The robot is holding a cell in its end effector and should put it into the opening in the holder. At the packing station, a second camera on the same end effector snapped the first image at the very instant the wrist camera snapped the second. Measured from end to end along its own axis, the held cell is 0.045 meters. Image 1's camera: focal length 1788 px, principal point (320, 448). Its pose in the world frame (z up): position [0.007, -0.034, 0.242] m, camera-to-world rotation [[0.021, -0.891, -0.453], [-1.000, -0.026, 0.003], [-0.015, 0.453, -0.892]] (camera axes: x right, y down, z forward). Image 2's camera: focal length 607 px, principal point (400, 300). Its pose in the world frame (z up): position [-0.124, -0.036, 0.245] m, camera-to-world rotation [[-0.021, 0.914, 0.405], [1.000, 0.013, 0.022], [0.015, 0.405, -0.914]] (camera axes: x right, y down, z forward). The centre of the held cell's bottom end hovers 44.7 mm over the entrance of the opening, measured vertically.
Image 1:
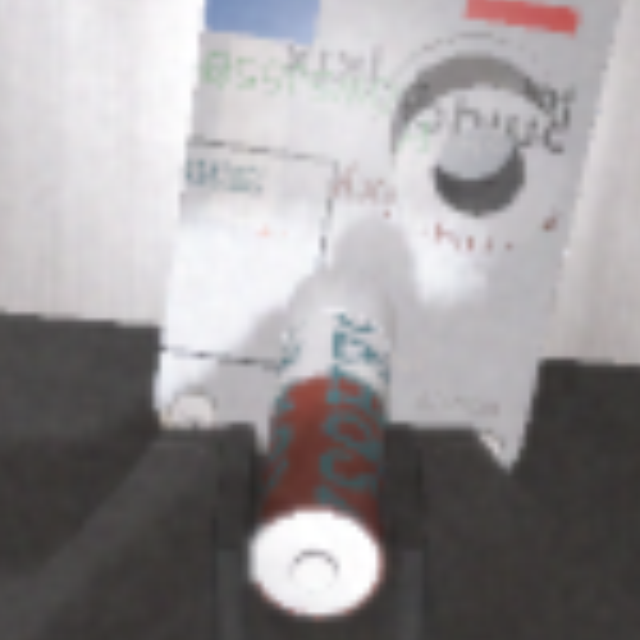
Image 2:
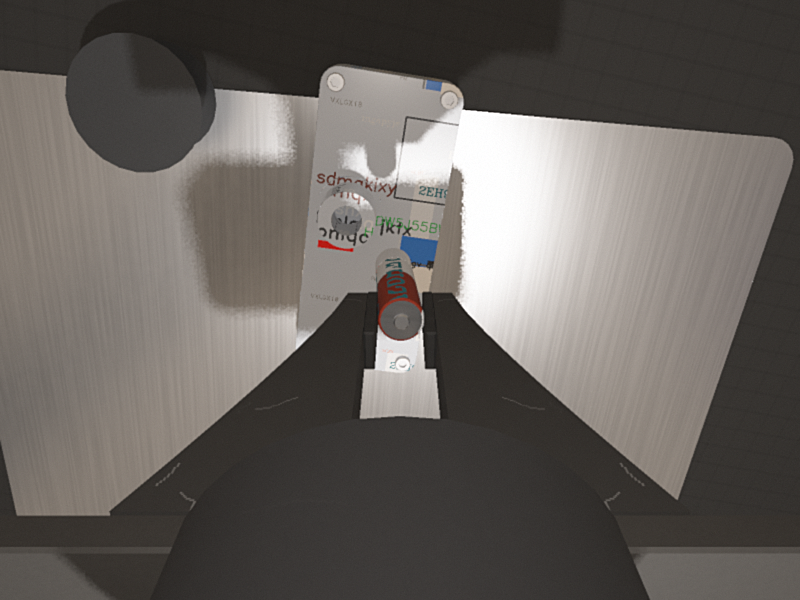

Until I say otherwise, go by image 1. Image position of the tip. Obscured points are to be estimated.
(340, 311)
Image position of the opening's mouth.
(479, 172)
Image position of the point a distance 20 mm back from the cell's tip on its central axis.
(330, 411)
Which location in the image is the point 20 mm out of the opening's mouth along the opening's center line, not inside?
(490, 229)
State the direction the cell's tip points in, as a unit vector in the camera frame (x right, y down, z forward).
[0.05, -0.51, 0.86]
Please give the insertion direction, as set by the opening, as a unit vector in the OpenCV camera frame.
[0.01, -0.45, 0.89]
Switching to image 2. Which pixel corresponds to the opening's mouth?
(346, 220)
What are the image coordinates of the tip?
(393, 264)
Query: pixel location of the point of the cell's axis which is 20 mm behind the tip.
(396, 286)
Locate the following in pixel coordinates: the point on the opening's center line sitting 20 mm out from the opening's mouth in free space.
(342, 238)
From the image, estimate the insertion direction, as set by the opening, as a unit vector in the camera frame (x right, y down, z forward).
[-0.01, -0.40, 0.91]
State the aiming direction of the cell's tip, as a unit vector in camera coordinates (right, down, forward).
[-0.05, -0.34, 0.94]
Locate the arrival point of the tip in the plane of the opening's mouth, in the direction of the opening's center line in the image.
(392, 221)
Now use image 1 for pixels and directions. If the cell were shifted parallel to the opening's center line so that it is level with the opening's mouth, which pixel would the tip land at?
(342, 169)
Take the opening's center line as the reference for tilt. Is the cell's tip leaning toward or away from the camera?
It's leaning toward the camera.
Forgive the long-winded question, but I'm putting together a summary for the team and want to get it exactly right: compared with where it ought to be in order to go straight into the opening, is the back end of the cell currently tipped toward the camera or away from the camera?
Away
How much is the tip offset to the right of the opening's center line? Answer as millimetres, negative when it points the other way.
-16.5
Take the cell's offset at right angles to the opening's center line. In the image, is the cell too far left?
Yes
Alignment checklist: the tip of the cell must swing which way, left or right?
left
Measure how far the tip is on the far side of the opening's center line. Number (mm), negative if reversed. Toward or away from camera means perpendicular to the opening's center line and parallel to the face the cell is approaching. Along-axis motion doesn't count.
-2.2
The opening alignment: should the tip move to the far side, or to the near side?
far side
